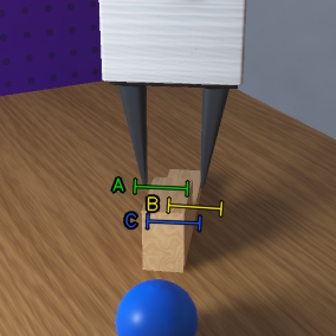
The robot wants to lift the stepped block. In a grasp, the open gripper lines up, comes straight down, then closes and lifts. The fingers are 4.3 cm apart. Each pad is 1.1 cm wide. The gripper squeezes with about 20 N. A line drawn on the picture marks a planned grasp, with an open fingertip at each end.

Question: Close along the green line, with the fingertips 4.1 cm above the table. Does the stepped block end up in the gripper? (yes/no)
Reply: no
